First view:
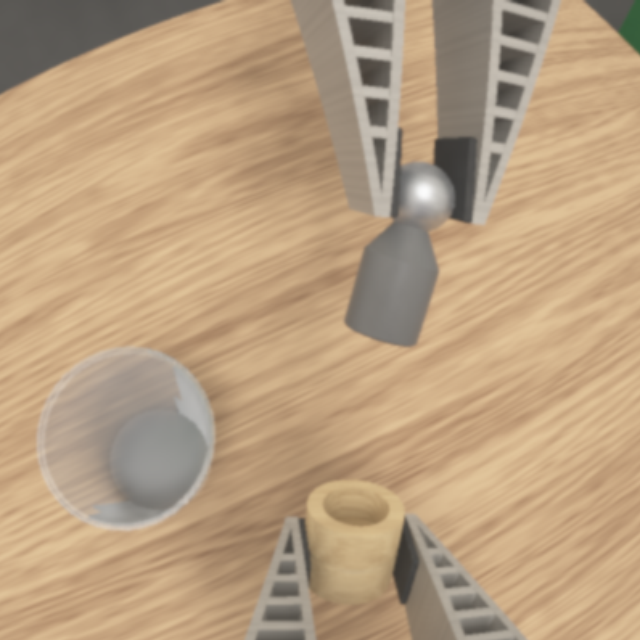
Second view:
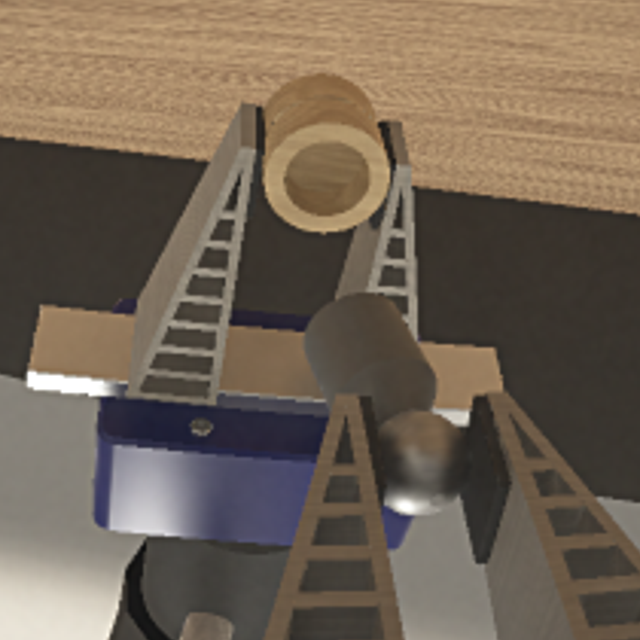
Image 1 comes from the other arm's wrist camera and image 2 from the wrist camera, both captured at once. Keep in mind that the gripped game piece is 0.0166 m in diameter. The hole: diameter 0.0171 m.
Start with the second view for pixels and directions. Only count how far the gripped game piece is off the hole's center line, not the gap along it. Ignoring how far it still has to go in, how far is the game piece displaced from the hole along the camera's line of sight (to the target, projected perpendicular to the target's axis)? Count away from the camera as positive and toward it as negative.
+1.8 mm

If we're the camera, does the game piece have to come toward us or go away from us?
toward us
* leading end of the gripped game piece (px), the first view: (379,333)
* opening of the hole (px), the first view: (356,506)
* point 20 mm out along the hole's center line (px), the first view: (365,435)
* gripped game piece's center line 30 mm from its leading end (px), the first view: (418,198)
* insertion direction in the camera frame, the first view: [-0.01, 0.91, 0.41]
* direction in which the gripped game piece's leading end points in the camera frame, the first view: [-0.22, 0.90, 0.38]
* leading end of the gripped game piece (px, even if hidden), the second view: (351,332)
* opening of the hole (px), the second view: (327,179)
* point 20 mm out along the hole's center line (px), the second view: (337,235)
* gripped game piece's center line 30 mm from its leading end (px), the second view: (417,461)
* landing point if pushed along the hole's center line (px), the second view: (327,187)
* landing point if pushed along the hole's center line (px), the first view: (358,510)
